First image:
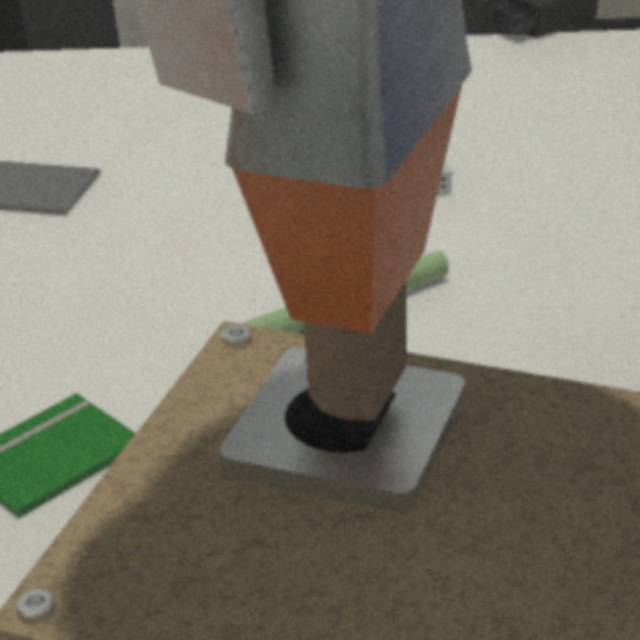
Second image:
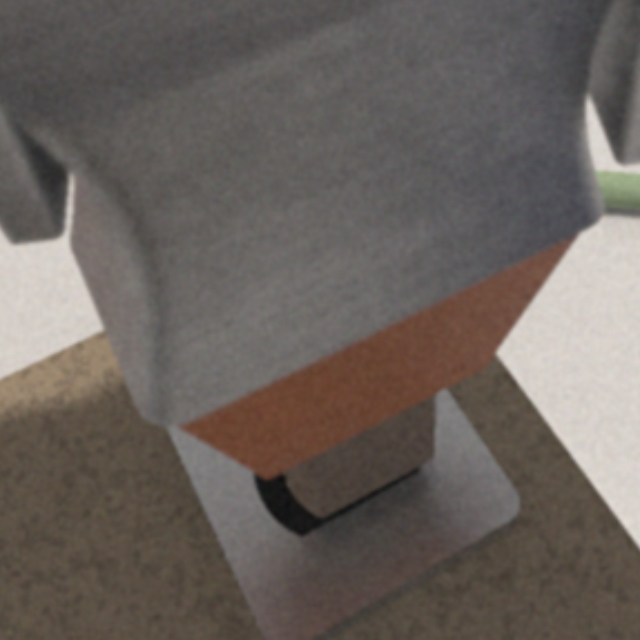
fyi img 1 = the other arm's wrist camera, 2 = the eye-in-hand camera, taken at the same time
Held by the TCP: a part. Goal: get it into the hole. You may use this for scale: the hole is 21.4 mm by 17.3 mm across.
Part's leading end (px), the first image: (362, 389)
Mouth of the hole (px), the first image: (345, 414)
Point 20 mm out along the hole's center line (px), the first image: (341, 314)
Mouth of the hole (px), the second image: (336, 458)
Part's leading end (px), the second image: (357, 452)
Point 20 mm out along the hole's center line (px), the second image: (325, 383)
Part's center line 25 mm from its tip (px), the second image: (347, 350)
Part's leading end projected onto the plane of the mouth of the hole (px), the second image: (359, 468)
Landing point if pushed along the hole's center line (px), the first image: (363, 410)
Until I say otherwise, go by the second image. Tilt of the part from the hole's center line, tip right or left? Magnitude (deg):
Left, 0.3°
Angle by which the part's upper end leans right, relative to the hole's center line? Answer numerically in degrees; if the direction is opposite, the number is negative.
+0.3
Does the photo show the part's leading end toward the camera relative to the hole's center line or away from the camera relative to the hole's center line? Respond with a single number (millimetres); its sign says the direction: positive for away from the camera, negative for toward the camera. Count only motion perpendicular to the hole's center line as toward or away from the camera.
-1.7
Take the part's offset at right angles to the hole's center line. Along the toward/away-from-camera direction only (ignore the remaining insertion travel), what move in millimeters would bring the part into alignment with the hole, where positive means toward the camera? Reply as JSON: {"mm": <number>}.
{"mm": -1.7}
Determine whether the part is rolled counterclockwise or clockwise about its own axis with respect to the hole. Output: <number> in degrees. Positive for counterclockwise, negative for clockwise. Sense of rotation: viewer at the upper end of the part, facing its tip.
-1.3
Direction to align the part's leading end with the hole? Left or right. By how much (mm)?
Left, 2.7 mm
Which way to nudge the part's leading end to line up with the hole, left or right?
Left
